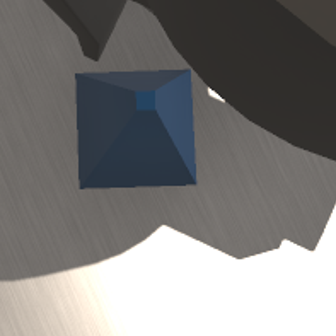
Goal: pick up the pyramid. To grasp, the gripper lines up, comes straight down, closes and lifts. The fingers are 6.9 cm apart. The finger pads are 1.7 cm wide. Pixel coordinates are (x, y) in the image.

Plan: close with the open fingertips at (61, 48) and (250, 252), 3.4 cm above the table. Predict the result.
It's held firmly, and lifts cleanly.
